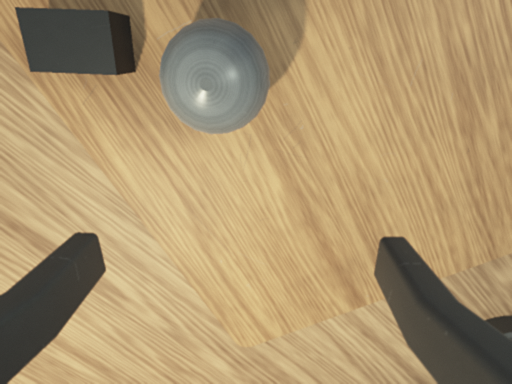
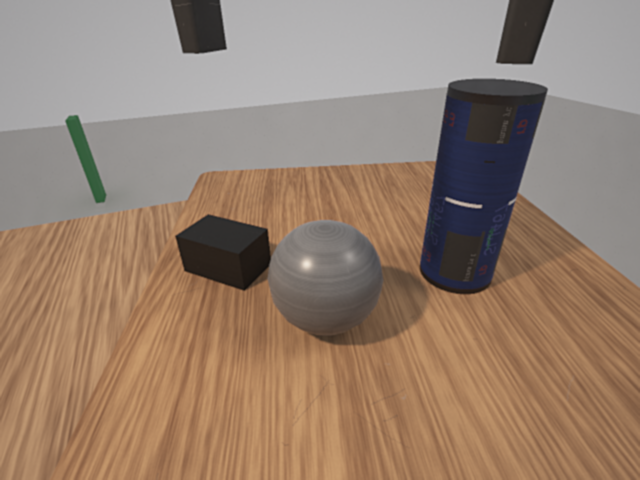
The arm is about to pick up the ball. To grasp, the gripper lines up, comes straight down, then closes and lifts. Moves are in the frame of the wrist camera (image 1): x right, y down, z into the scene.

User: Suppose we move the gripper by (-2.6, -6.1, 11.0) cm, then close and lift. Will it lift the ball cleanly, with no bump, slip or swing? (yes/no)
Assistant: no
